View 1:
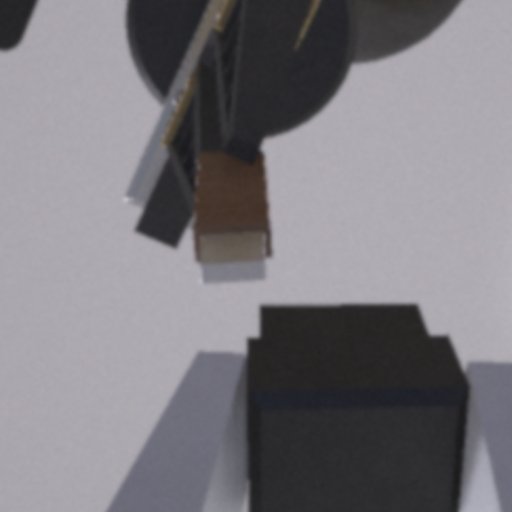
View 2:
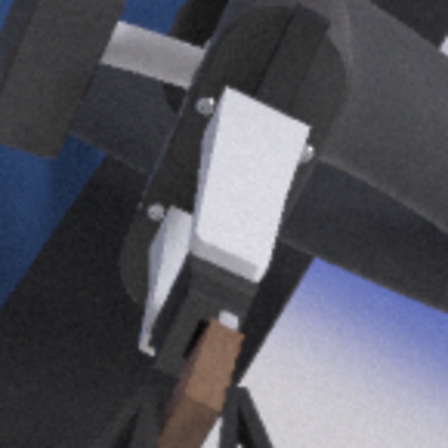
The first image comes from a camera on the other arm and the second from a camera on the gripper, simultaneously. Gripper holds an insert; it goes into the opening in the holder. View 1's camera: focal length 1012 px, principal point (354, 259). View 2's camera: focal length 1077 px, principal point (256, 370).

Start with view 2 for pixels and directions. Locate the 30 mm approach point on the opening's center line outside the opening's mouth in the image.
(188, 409)

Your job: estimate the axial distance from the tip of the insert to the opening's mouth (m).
0.024

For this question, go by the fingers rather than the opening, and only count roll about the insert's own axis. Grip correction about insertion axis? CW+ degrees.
-28.6°

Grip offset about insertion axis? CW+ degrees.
+28.6°

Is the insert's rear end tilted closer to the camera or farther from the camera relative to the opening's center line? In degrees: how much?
2.4 deg closer

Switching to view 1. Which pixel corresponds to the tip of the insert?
(233, 272)

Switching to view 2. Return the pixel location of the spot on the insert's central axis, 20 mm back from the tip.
(203, 378)

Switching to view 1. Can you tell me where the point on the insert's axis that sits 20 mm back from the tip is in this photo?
(232, 213)

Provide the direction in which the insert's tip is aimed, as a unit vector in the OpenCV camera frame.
[0.11, 0.46, -0.88]

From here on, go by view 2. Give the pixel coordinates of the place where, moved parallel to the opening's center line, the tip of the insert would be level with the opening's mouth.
(223, 287)

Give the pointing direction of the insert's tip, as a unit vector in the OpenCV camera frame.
[0.09, -0.38, 0.92]

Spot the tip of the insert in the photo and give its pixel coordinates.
(218, 334)

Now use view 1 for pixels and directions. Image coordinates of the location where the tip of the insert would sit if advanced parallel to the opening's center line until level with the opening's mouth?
(230, 348)

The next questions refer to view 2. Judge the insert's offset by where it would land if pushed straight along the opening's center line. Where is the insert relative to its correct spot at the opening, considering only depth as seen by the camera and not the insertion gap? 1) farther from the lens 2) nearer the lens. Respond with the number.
2

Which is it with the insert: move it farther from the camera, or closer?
Move it farther from the camera, 12 mm.

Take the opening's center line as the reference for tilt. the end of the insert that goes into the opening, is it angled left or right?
right

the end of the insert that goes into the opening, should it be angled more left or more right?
left

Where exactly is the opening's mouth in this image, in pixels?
(198, 341)

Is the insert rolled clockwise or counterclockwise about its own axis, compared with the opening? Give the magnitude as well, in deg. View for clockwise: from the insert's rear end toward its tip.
3.3 deg clockwise

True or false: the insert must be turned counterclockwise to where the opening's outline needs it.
True

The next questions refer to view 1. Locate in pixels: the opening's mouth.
(337, 350)
